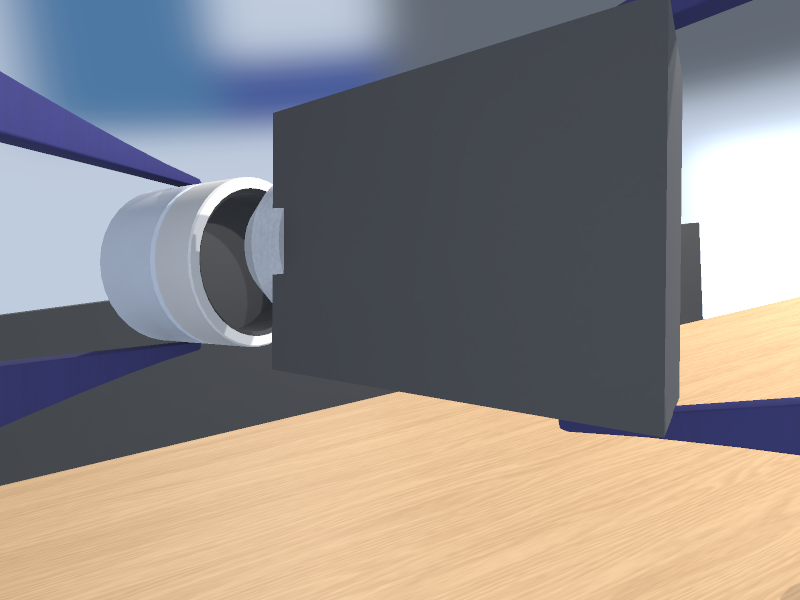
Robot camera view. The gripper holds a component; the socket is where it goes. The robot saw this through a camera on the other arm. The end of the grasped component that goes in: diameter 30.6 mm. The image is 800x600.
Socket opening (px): (259, 262)
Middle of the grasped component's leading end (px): (281, 248)
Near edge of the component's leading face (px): (244, 250)
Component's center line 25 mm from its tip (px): (373, 244)
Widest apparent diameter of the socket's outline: 139 px
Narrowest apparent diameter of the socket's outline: 101 px
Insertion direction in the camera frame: [-0.85, -0.01, 0.52]
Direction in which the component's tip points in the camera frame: [-0.85, -0.01, 0.53]
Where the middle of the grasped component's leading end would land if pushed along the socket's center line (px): (242, 251)
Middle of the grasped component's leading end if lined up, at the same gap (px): (297, 261)
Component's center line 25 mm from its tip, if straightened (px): (373, 244)
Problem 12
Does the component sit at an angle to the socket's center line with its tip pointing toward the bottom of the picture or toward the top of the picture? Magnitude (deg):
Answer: 0°
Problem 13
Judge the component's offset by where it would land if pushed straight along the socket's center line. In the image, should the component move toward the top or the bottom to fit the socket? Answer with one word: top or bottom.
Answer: bottom
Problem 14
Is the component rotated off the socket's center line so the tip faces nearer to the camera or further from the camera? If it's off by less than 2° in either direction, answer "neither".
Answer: neither
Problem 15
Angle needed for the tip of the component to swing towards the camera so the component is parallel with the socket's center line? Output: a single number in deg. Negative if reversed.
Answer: 0
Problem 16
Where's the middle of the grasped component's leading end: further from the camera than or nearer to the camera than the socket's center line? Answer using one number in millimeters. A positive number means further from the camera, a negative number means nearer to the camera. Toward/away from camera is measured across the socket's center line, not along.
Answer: -5
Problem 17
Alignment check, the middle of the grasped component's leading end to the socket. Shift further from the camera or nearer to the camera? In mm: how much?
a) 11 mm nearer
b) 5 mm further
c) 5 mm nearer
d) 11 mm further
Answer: b
